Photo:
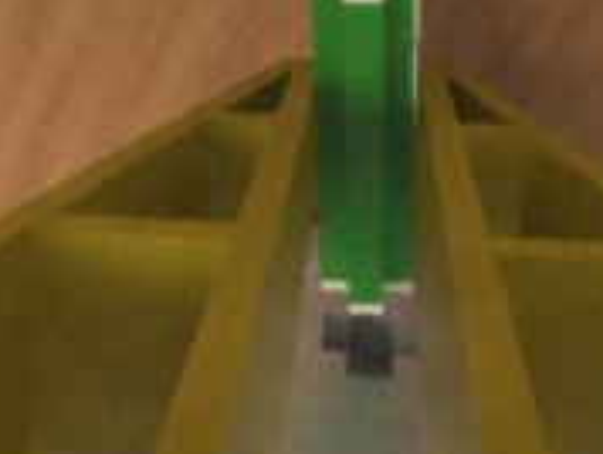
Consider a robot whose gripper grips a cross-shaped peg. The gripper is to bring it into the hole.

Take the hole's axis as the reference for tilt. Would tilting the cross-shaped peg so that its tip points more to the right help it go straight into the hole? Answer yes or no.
no
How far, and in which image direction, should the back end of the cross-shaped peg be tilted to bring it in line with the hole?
2° to the right
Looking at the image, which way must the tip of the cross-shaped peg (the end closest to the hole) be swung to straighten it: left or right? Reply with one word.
left
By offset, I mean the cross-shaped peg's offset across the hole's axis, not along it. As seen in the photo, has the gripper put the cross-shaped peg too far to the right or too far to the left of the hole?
It has put it too far to the left.
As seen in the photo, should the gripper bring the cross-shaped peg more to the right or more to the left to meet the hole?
It should bring it more to the right.
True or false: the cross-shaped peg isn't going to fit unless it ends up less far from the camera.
True
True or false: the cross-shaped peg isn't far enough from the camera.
False
